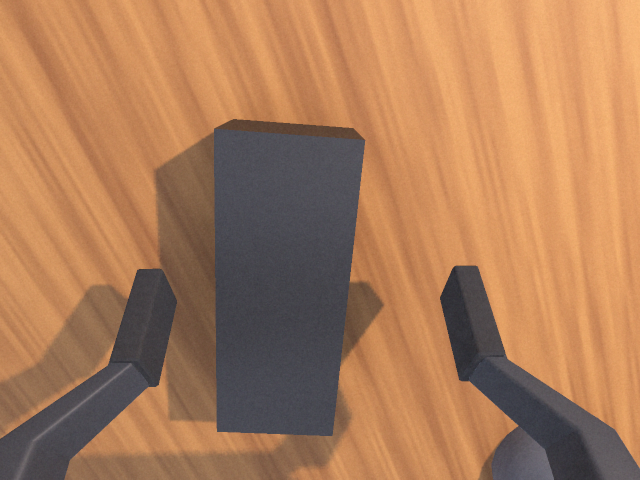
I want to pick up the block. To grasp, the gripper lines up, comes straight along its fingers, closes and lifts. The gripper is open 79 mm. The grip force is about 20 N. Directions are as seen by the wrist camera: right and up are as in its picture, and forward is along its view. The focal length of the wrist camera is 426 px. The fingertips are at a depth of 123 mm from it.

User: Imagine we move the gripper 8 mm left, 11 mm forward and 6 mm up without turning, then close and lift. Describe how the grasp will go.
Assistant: It's held firmly, and lifts cleanly.

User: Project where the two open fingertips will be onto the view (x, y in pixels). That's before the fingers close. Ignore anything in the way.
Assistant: (156, 260) and (408, 258)

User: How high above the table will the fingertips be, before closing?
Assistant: 16 mm

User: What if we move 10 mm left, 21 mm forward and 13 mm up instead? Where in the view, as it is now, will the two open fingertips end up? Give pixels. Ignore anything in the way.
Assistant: (161, 239) and (396, 237)

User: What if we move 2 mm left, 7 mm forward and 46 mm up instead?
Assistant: (171, 130) and (432, 129)
